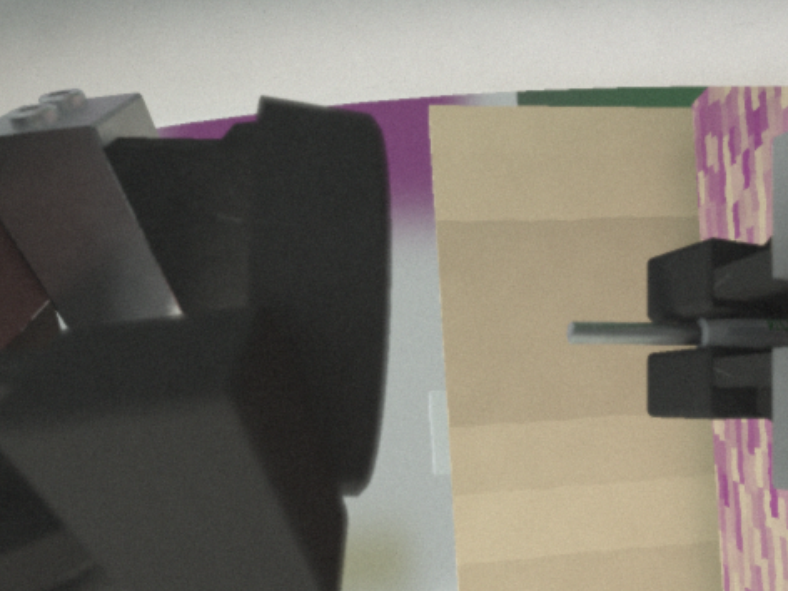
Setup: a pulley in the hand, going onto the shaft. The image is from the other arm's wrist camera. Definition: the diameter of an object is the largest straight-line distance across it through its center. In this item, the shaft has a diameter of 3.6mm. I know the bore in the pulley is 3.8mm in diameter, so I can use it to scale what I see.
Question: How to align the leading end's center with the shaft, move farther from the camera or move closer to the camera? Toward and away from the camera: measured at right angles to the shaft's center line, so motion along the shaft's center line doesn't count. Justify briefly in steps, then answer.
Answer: Leading end at (364, 313), shaft at (569, 332)
Gap along the axis ≈ 29.1 mm
Pushed straight on, it lands at (615, 317)
Its miss has a component of 44.9 px closer to the camera
Scale that way ≈ 2.12 px/mm
Offset = 44.9 / 2.12 = 21.2 mm
Answer: farther
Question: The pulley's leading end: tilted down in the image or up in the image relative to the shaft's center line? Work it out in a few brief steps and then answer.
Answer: Leading end at (364, 313)
10 mm back along its center line: (269, 307)
If it were straight, that would be at (271, 312)
The difference has a component of 4.4 px up in the image
At about 9.36 px/mm, that's 4.4 / 9.36 = 0.5 mm
Its back end leans asin(0.5 / 10) = 3° that way, so its leading end points down in the image
Answer: down
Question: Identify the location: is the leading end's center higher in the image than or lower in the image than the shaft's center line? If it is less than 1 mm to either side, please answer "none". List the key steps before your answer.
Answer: Leading end at (364, 313), shaft at (569, 332)
Gap along the axis ≈ 29.1 mm
Pushed straight on, it lands at (615, 317)
Its miss has a component of 16.2 px up in the image
Scale that way ≈ 7.41 px/mm
Offset = 16.2 / 7.41 = 2.2 mm
Answer: higher
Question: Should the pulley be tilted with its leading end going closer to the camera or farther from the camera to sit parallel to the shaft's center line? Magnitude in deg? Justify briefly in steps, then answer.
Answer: If it were straight, the pulley would be seen about 95° from end-on
It's seen about 84° from end-on
Its back end leans 95 - 84 = 11° closer to the camera, so its leading end points farther from the camera
Answer: closer, 11 deg
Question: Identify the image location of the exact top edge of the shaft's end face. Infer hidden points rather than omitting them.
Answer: (569, 321)
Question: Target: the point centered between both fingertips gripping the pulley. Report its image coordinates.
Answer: (338, 298)
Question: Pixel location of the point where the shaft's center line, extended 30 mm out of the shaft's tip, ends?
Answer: (370, 330)
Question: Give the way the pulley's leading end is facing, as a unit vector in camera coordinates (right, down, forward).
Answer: [0.95, 0.02, 0.32]
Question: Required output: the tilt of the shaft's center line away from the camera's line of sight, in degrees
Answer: 75 deg
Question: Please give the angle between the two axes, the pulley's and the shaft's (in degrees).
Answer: 11 deg
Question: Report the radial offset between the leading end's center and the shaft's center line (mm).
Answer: 21.3 mm
